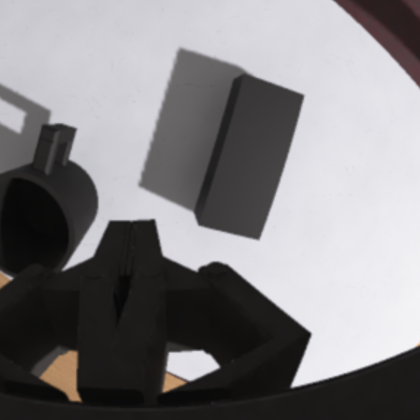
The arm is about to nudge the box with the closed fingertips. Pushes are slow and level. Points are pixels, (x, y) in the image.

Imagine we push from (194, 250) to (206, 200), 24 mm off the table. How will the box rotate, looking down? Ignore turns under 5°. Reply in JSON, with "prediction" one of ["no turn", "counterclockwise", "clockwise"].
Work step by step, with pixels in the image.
In the image, it goes mostly up.
The center of mass is at (247, 157).
The push's line passes left of the center of mass.
Pushing up, left of the center of mass, turns it clockwise.
Answer: {"prediction": "clockwise"}
